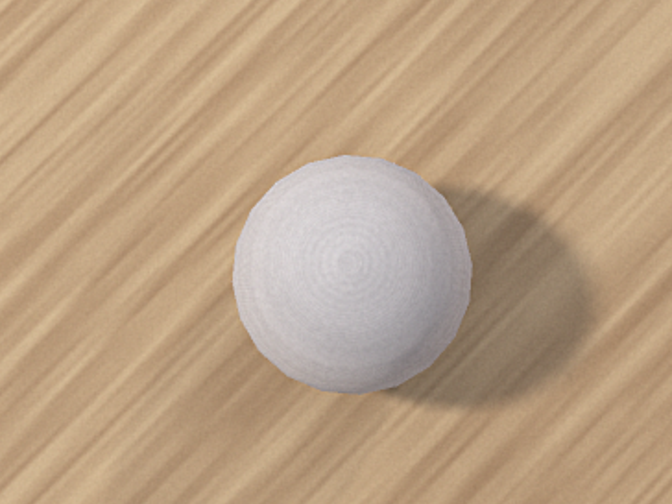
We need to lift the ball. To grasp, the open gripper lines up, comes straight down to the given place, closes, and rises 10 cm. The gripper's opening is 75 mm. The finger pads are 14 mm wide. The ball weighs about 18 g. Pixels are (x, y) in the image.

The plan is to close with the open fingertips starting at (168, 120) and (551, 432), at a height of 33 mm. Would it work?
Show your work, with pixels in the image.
Way in: clear.
The fingers overlap it by 6 mm from their tips.
They meet a corner or a slope.
That's too steep for friction to hold.
Answer: No.
